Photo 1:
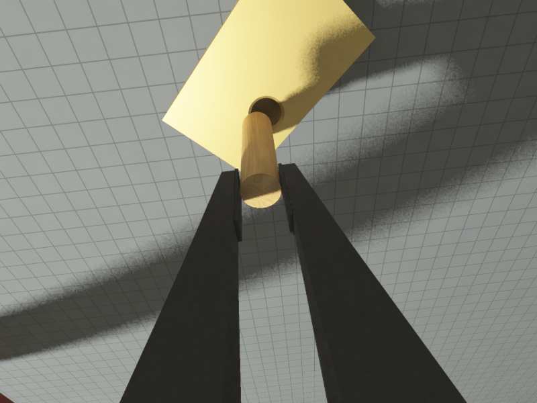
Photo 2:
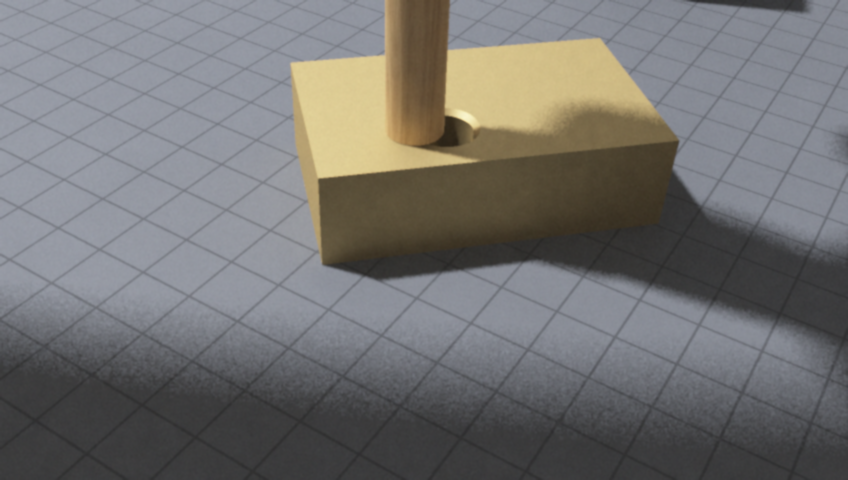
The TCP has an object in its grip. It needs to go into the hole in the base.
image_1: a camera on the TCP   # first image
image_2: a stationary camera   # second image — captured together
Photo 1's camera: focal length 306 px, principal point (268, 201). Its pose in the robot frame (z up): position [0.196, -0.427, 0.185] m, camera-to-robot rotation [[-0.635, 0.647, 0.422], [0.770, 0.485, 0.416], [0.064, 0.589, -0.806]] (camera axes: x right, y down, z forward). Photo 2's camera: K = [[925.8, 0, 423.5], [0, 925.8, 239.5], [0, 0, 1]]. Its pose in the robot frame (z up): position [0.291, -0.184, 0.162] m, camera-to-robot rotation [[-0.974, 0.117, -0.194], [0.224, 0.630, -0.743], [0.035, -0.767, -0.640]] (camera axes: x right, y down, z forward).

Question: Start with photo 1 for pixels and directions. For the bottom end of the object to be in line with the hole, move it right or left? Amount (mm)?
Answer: Right, 6 mm
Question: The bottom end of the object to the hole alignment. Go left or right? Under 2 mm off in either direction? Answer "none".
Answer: Right
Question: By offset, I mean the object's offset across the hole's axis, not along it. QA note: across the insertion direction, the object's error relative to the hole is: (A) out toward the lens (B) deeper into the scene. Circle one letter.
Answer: B
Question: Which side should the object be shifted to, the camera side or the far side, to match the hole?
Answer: The camera side, 6 mm.
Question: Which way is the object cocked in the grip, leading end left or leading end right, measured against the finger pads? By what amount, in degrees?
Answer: Right, 1 degree
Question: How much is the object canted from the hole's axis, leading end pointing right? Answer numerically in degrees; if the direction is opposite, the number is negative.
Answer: 1
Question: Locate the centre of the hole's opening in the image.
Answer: (266, 114)
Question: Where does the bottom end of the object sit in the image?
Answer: (256, 126)
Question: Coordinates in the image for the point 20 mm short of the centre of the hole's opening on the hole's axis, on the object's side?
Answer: (268, 129)
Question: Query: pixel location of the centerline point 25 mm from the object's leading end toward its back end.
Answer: (258, 146)
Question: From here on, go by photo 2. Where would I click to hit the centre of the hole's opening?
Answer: (444, 126)
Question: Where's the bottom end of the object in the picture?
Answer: (414, 129)
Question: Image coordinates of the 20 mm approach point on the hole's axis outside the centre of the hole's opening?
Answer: (448, 59)
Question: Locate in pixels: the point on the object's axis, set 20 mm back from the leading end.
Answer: (416, 60)
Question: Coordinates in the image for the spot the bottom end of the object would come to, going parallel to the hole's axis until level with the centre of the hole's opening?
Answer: (414, 129)
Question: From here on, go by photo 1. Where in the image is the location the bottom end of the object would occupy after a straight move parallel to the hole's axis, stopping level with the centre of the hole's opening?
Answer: (256, 125)
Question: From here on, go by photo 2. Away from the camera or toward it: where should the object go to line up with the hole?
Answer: Away from it
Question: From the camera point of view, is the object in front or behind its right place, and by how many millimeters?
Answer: In front, 2 mm
